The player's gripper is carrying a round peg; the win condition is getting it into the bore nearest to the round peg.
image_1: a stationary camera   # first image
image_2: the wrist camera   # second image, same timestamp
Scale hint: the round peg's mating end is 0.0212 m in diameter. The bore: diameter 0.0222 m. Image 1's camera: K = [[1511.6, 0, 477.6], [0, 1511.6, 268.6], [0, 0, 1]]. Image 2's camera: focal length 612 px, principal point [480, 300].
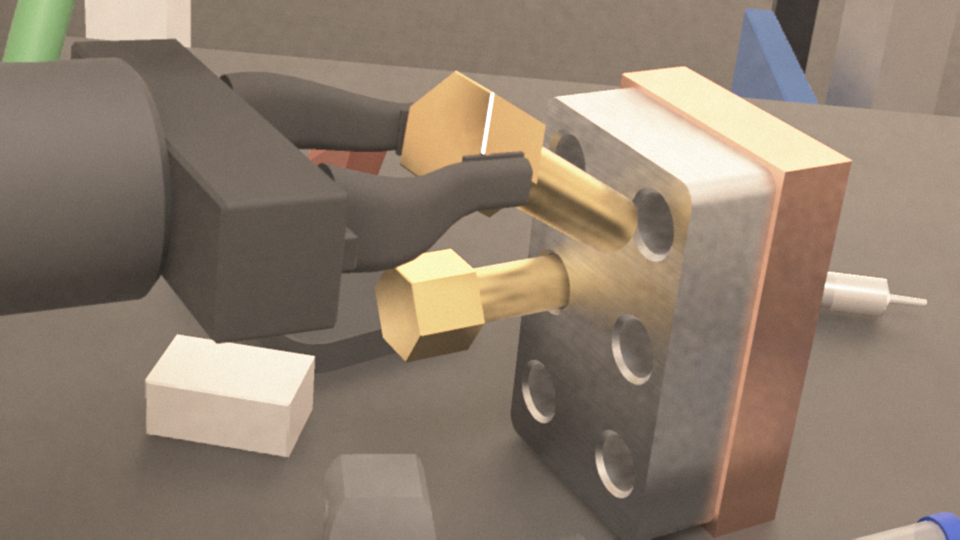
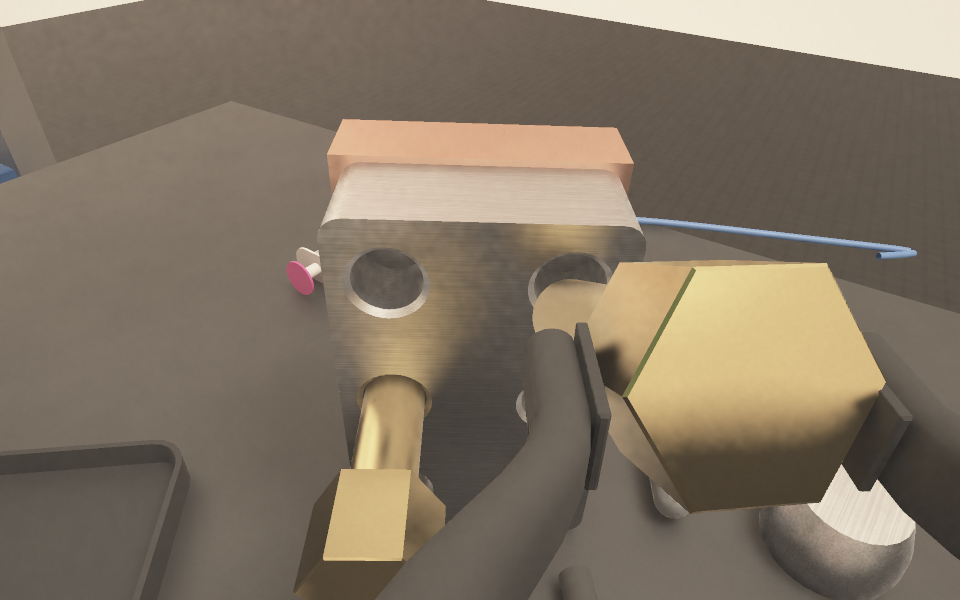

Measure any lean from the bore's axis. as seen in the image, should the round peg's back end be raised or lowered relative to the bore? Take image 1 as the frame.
it should be lowered.
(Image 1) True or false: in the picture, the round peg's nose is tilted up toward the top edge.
False
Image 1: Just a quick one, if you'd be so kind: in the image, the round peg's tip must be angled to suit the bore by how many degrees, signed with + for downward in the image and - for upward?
-24°
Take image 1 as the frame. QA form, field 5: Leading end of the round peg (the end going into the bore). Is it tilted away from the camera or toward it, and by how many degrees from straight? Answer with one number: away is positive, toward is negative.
24°
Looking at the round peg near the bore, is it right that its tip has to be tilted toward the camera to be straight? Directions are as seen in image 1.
Yes
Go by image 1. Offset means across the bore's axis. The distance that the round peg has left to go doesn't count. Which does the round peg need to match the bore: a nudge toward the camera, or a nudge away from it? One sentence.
It needs a nudge toward the camera.
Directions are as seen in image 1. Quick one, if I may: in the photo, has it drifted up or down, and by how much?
Up, 2 mm
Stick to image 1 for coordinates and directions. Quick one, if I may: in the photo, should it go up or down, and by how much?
Down, 2 mm
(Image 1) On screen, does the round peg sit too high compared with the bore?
Yes
